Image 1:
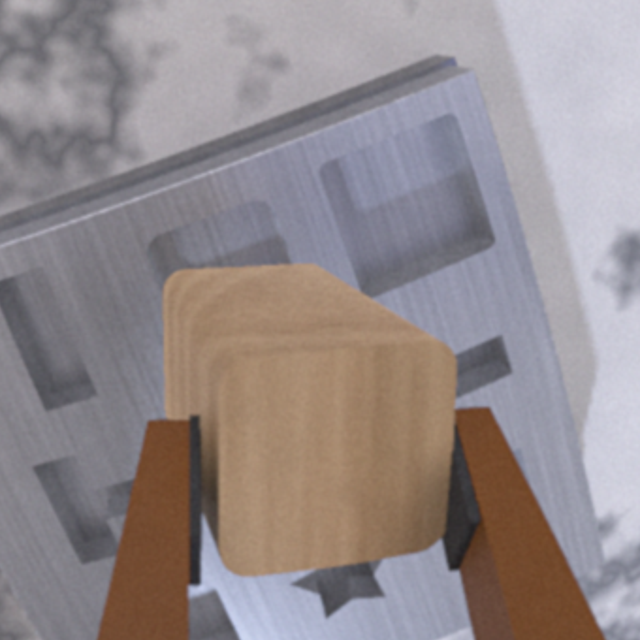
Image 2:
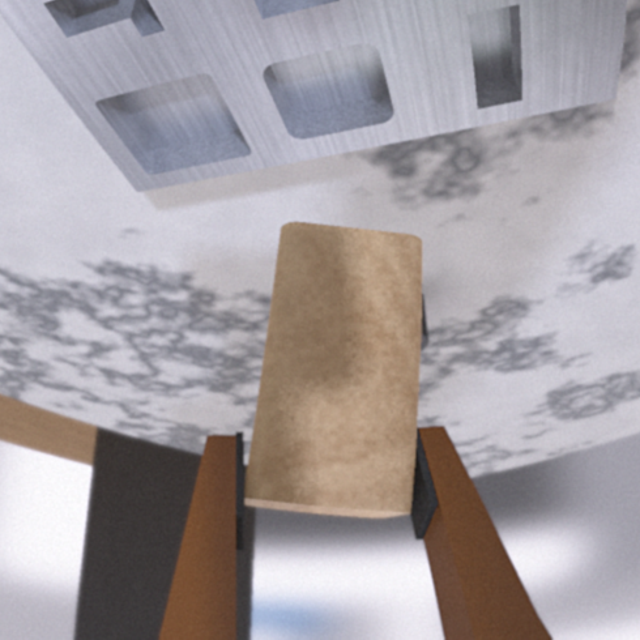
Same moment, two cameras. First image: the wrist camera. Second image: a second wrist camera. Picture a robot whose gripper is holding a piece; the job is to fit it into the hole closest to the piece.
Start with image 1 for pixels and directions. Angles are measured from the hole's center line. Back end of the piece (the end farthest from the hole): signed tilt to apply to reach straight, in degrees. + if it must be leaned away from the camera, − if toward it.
3°
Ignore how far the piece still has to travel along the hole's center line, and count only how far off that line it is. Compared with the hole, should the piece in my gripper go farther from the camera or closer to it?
It should go farther from the camera.
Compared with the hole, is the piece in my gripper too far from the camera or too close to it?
It's too close to the camera.
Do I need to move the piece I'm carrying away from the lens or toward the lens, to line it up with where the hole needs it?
I need to move it away from the lens.
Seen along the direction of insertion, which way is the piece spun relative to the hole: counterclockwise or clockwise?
It's spun clockwise.
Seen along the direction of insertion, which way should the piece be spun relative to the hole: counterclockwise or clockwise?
It should be spun counterclockwise.
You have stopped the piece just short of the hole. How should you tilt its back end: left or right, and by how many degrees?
Left, 7°
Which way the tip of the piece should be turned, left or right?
It should be turned to the right.
